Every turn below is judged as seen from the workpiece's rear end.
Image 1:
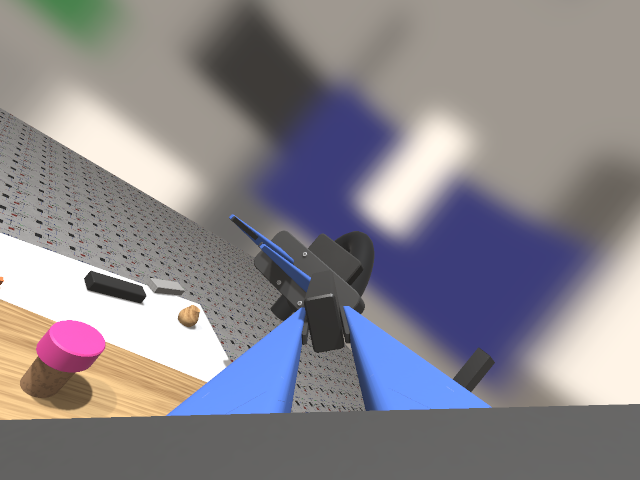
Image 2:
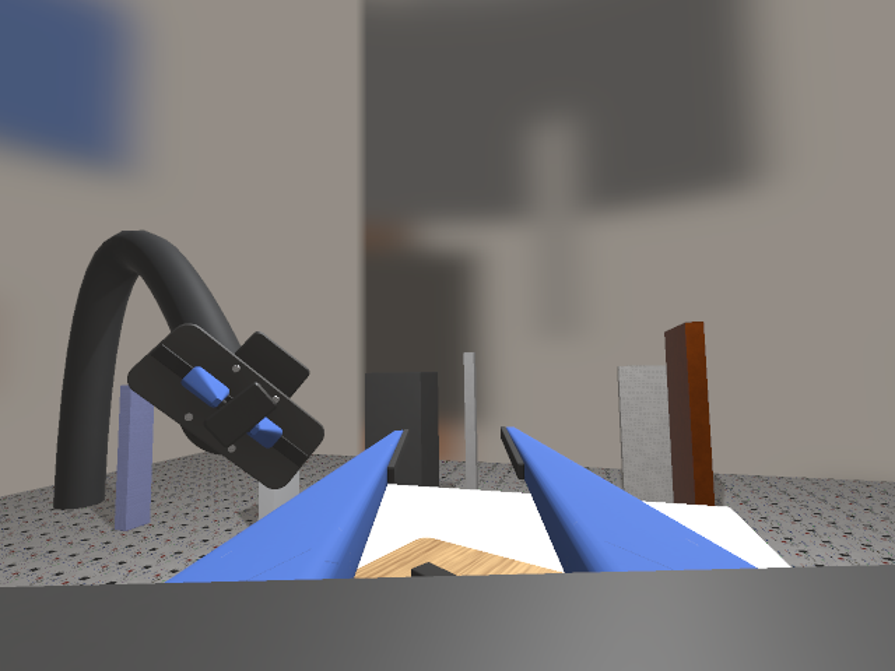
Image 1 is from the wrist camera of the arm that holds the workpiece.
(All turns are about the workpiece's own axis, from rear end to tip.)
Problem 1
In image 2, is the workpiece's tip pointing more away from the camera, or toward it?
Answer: toward
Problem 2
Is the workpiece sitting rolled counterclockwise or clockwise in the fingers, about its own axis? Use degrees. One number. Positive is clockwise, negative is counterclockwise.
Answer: -9.5
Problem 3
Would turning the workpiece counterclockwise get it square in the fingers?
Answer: no
